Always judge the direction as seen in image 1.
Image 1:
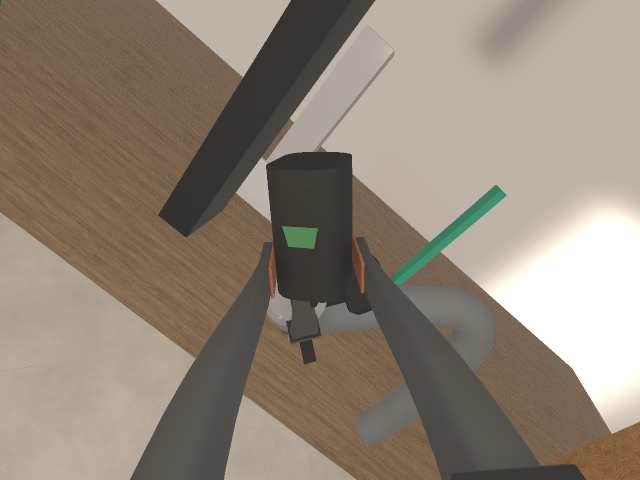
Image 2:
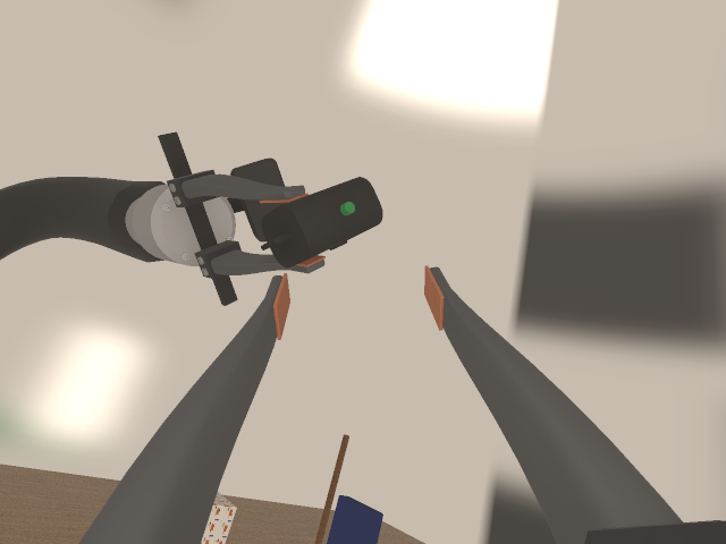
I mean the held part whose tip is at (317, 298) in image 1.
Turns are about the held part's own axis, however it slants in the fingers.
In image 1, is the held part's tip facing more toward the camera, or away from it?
away

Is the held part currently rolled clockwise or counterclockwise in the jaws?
clockwise
